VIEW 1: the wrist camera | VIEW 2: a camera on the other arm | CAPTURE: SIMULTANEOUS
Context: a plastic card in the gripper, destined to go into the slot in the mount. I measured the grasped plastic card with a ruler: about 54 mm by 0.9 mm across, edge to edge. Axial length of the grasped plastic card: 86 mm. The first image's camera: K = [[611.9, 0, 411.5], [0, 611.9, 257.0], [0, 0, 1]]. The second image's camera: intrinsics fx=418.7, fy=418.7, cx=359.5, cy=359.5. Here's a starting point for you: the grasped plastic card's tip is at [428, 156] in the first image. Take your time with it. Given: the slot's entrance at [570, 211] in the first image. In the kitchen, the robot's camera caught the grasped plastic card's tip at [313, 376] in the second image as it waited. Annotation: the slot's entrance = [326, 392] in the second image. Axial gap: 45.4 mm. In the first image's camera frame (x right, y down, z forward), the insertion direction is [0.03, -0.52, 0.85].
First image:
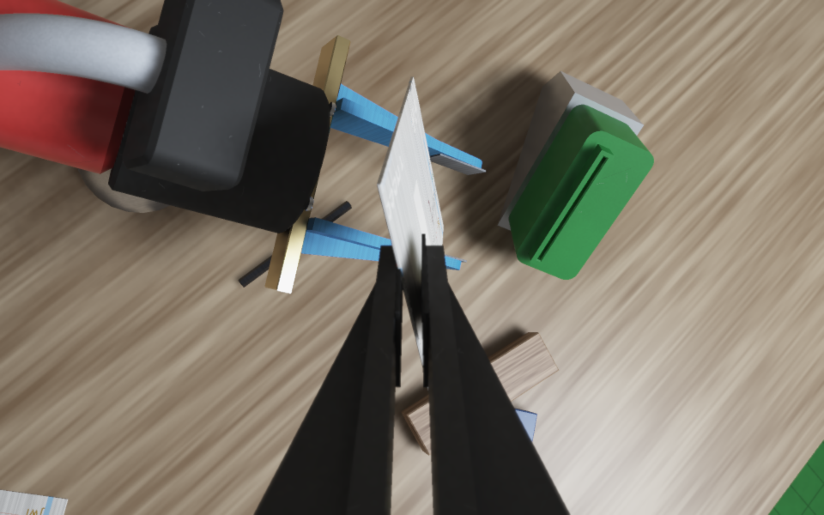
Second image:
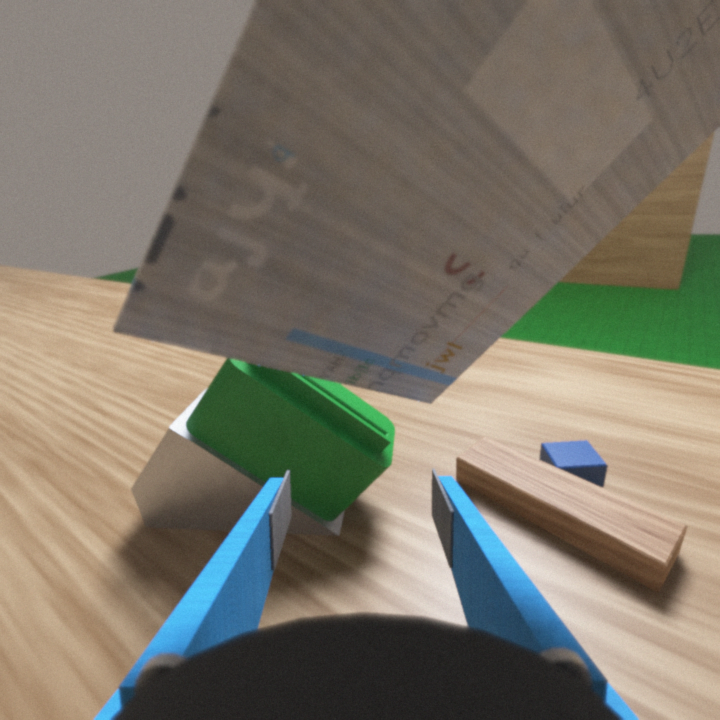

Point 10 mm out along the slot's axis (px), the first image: [574, 222]
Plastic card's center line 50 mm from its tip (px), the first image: [418, 222]
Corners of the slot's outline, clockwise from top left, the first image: [602, 158], [605, 160], [541, 259], [538, 258]
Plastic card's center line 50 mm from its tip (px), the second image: [589, 31]
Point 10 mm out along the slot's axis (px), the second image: [342, 373]
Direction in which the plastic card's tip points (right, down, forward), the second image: [-0.58, 0.68, 0.46]
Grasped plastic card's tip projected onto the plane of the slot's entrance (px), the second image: [188, 535]
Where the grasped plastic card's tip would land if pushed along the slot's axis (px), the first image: [429, 113]
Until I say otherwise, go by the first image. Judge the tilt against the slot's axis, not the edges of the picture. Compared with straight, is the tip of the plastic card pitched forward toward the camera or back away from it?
The tip is pitched back away from the camera.
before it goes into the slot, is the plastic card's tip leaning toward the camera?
no
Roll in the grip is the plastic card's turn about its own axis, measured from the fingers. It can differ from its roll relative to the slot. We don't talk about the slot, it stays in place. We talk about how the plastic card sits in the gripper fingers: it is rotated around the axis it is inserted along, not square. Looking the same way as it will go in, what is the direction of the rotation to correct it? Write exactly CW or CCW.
CW
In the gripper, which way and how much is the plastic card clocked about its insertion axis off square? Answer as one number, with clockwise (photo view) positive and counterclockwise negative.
-12°
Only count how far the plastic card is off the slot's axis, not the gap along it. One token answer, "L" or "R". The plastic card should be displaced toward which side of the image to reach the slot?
R
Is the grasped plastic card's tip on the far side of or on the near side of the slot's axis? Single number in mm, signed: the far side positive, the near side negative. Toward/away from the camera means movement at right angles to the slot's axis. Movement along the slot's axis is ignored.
-59
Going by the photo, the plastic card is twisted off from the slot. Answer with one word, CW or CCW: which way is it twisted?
CCW
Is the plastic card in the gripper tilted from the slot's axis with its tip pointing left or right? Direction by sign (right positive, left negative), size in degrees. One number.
2
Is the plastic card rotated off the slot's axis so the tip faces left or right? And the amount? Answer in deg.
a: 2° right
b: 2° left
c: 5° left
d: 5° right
a
